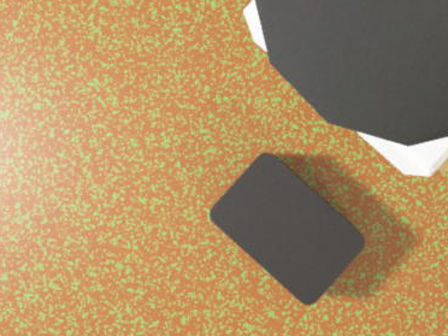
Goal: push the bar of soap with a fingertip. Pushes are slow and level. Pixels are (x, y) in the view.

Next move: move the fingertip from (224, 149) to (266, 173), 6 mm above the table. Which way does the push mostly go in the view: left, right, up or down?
right

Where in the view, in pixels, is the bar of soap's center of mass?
(287, 225)

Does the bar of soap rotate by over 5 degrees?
Yes
